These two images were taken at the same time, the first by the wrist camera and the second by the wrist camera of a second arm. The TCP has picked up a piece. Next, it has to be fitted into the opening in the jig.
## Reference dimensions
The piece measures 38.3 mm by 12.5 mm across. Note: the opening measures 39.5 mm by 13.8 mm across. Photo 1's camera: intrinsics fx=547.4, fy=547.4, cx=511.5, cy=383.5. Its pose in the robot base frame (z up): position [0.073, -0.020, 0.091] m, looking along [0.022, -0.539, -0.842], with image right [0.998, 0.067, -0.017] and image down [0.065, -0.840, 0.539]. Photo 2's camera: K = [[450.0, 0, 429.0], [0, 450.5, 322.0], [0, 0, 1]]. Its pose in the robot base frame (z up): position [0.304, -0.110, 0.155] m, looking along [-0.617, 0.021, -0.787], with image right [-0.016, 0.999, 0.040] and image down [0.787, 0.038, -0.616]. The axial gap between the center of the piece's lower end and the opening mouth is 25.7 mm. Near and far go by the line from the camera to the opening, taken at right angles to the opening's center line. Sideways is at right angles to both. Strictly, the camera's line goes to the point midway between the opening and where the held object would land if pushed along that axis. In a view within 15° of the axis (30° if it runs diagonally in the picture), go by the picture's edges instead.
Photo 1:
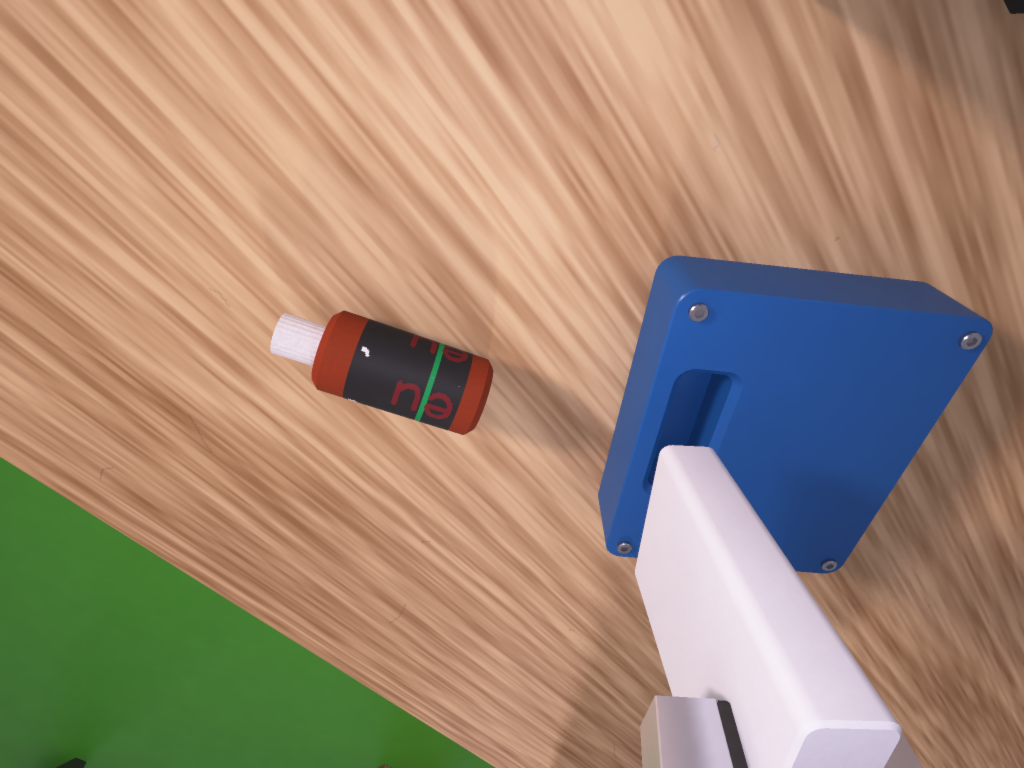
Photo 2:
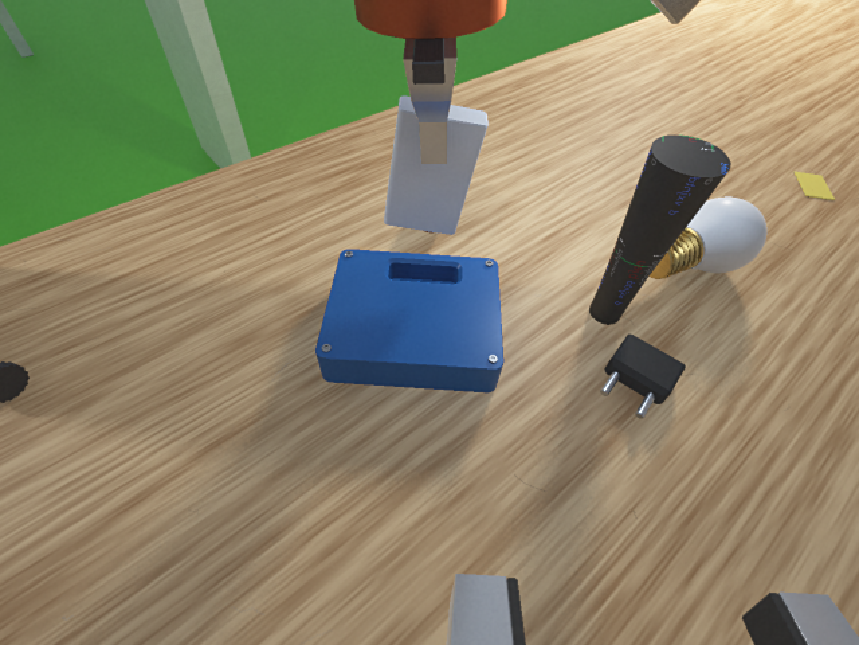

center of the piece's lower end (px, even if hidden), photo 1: (672, 515)
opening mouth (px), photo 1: (689, 438)
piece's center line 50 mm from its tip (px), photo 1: (767, 726)
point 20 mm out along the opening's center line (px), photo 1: (710, 491)
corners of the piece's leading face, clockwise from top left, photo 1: (662, 445), (713, 448), (680, 576), (635, 575)
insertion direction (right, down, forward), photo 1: [0.02, -0.54, 0.84]
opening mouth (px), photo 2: (423, 270)
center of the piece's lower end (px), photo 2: (419, 222)
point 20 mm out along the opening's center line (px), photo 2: (424, 243)
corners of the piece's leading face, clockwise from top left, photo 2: (385, 210), (453, 221), (453, 235), (384, 224)
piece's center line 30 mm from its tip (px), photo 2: (430, 175)
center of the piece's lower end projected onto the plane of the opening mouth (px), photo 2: (418, 258)
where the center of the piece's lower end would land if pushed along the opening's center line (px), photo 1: (650, 445)
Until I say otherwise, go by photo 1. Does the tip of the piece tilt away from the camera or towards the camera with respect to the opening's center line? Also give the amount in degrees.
away, 6.5°
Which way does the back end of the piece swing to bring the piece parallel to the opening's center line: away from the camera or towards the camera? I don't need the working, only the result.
away
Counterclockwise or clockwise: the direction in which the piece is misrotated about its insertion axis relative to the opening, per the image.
counterclockwise
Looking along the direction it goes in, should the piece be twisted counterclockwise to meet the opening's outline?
No.
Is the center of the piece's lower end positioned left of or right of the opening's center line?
left
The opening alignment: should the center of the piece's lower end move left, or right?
right
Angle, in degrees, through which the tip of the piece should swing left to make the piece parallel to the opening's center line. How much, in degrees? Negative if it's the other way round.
-5.2
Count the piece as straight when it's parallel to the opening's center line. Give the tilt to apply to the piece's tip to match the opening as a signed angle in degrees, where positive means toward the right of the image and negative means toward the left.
+5.2°
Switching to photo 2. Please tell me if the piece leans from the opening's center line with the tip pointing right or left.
left
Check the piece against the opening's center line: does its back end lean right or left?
right
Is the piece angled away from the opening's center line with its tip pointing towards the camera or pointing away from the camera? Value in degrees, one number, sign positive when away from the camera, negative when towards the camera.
1.6
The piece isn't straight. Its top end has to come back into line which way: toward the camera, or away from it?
away
